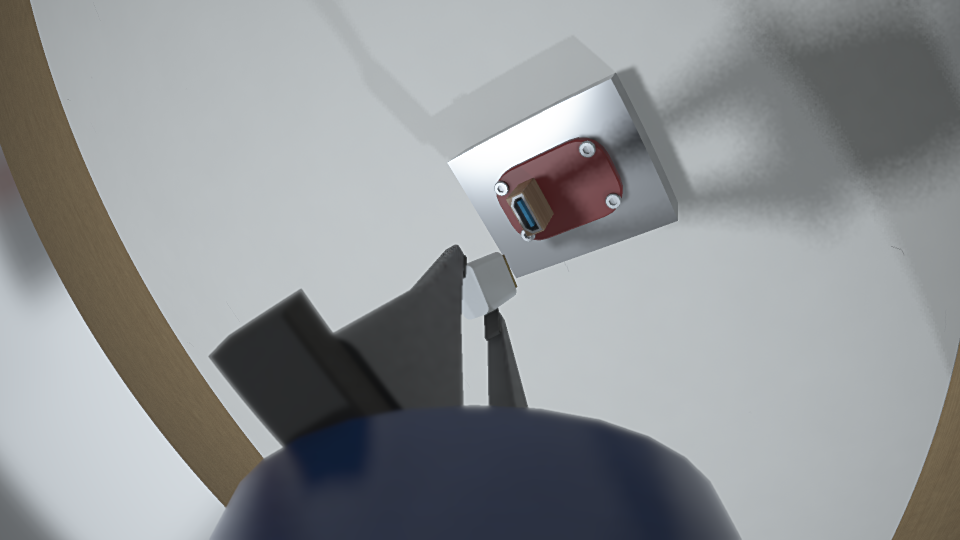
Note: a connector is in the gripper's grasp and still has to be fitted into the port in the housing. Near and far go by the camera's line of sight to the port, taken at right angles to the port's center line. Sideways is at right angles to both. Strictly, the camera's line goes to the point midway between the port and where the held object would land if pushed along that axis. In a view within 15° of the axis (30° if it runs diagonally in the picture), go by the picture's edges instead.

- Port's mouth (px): [524, 214]
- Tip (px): [506, 272]
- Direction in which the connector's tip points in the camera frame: [0.40, -0.17, 0.90]
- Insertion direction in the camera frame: [0.36, -0.49, 0.79]
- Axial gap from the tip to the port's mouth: 6.9 mm
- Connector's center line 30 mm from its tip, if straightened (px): [479, 315]
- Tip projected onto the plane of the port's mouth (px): [511, 264]
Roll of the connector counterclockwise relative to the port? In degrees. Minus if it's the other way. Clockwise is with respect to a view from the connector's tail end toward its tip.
0
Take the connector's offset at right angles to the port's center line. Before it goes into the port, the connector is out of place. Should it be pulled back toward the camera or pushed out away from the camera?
Pulled back
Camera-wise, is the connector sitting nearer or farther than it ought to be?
farther
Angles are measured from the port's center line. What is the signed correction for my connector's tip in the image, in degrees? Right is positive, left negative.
-11°
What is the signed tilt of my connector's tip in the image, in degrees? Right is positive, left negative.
11°
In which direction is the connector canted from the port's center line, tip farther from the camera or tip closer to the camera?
Farther
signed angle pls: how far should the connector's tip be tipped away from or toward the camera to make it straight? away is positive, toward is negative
-16°
